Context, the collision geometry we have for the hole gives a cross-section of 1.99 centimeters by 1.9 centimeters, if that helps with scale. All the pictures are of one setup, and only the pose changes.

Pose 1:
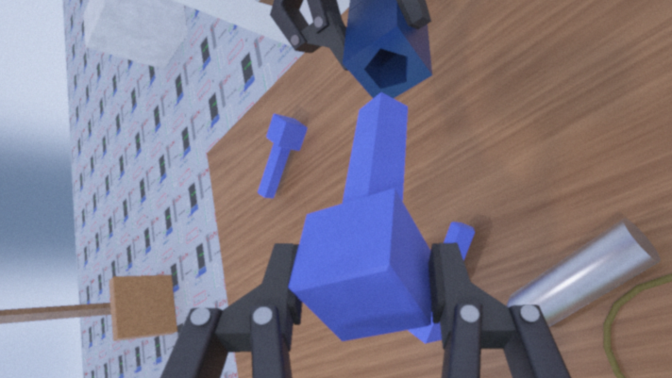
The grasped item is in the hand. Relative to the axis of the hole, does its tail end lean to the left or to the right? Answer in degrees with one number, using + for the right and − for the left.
-3.2

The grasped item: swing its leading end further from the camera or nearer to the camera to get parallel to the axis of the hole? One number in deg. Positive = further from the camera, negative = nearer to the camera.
-4.4
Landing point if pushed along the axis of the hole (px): (385, 72)
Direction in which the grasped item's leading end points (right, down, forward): [0.07, -0.74, 0.67]

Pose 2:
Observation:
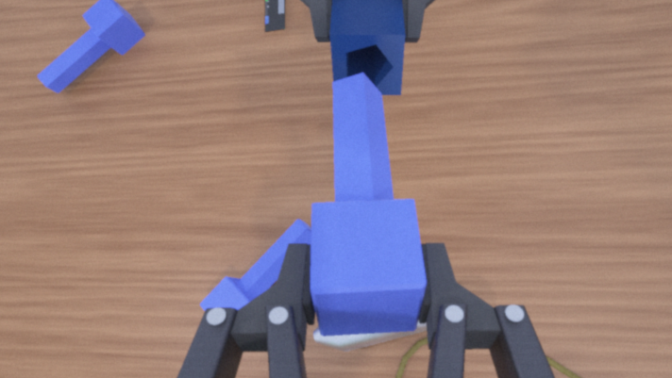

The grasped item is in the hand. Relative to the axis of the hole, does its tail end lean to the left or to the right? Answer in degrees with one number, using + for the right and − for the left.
2.9

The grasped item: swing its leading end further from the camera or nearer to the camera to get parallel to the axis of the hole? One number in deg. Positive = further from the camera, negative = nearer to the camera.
0.7
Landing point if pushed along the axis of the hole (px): (355, 67)
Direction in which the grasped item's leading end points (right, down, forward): [-0.07, -0.82, 0.57]

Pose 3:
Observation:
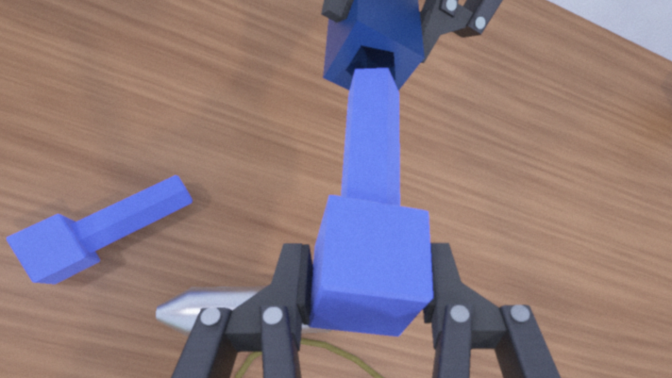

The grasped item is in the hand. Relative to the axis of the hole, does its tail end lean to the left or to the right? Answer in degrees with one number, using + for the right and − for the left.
-1.5

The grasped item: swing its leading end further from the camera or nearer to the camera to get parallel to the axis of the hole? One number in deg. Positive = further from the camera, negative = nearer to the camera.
2.2
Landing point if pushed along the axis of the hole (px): (373, 74)
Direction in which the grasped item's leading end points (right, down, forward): [0.02, -0.85, 0.53]

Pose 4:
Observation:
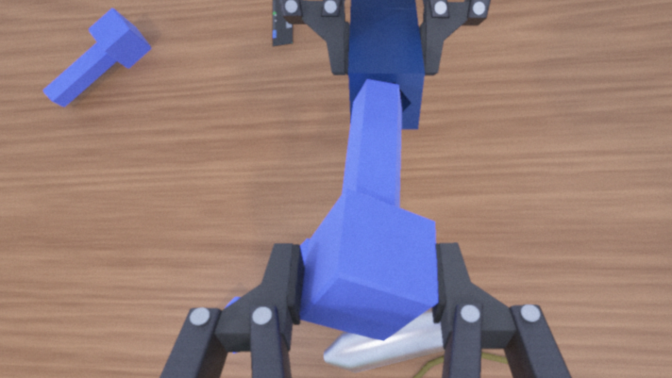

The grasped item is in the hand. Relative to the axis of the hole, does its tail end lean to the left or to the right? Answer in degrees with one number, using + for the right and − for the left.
-3.6

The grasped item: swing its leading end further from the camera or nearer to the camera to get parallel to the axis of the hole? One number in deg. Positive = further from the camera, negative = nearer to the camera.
-1.9
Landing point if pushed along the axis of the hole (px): (379, 95)
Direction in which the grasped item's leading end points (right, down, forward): [0.04, -0.80, 0.60]

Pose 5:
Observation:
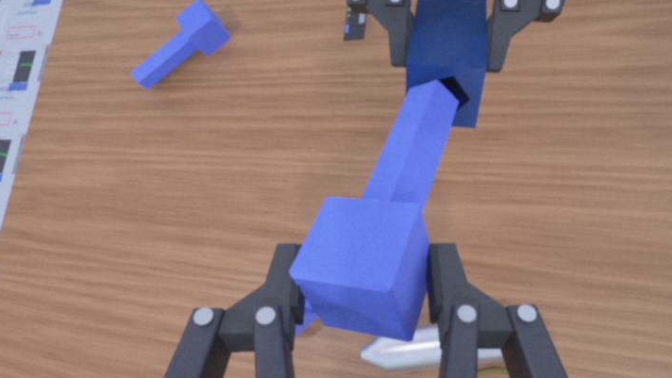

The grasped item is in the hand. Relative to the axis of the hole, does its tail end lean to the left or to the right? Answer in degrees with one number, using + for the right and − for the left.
-9.7

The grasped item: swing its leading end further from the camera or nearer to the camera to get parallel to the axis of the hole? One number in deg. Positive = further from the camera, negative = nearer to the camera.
-0.5
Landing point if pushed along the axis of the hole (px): (433, 97)
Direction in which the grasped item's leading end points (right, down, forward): [0.30, -0.78, 0.56]

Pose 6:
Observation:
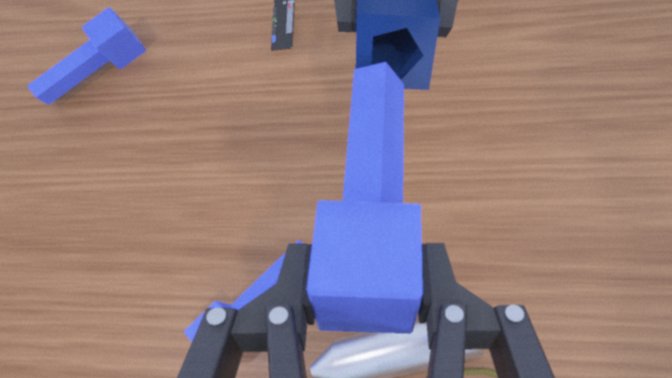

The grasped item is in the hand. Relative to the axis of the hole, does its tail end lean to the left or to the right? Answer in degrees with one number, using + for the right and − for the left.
-3.1

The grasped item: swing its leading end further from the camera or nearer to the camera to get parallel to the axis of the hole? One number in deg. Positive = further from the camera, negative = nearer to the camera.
10.5
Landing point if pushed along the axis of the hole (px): (376, 77)
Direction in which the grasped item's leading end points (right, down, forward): [0.03, -0.86, 0.51]

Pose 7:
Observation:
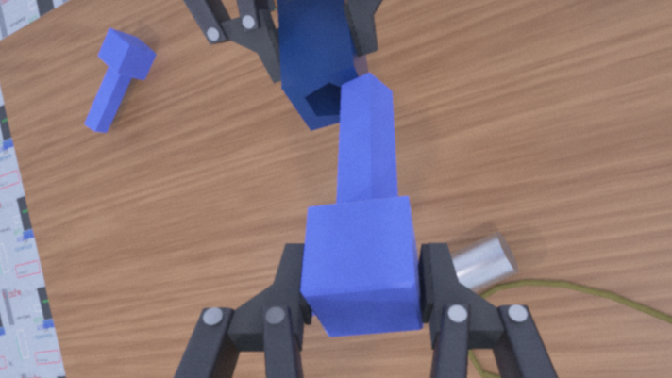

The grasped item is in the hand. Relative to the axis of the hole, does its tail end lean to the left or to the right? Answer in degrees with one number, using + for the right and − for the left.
-5.8

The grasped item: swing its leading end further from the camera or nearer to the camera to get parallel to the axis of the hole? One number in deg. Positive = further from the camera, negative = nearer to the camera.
-10.6
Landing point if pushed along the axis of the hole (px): (365, 89)
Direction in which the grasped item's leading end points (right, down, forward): [-0.02, -0.82, 0.58]

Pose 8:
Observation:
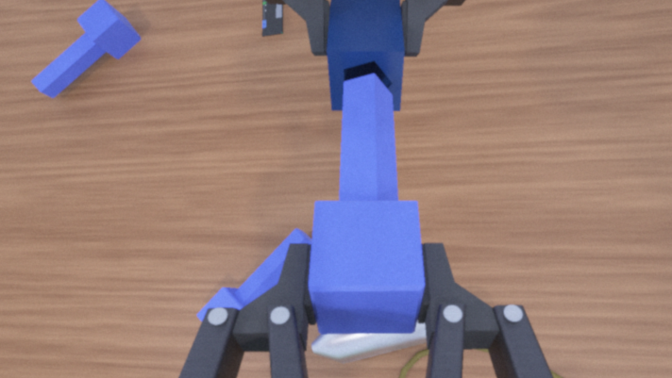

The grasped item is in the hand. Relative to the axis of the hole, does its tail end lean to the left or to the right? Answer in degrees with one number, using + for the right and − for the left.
0.0

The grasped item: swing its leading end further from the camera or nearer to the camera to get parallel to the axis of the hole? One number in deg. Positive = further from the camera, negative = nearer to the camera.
0.0
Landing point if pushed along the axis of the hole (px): (365, 83)
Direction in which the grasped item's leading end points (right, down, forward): [-0.02, -0.82, 0.58]
